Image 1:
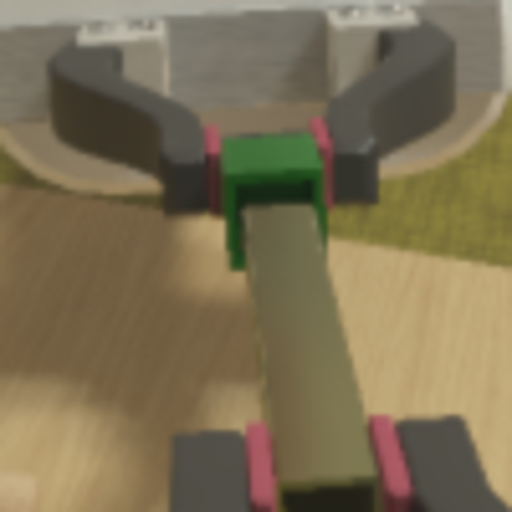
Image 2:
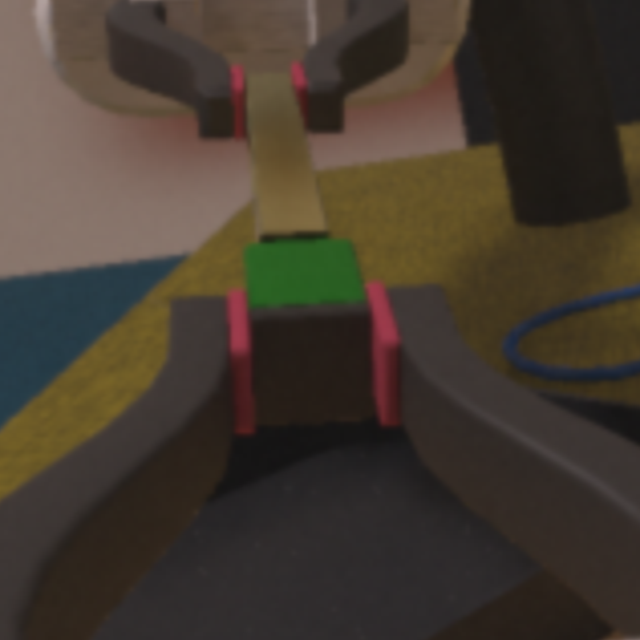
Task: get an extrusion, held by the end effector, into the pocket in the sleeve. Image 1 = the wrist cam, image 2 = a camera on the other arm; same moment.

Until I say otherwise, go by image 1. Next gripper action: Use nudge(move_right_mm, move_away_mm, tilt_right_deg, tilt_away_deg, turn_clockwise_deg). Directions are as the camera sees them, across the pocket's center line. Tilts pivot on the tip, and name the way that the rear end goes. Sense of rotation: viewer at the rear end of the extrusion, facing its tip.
nudge(0.0, 0.0, 0, 0, 0)
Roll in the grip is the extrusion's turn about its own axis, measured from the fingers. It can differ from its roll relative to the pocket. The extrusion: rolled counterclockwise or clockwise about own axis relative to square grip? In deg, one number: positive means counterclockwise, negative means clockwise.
0
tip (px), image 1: (279, 240)
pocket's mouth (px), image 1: (276, 220)
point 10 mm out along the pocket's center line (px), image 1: (279, 240)
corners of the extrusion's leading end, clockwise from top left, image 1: (242, 207), (313, 203), (316, 271), (245, 276)
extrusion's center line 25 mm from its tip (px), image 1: (289, 297)
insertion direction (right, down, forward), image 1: [0.03, -0.30, 0.95]
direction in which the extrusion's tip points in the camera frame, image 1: [0.03, -0.30, 0.95]
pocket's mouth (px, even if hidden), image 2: (300, 292)
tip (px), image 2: (295, 264)
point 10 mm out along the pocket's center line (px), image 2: (295, 264)
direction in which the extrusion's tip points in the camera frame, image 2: [-0.01, 0.32, -0.95]
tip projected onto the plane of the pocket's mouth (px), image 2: (300, 292)
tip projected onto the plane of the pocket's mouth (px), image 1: (276, 220)
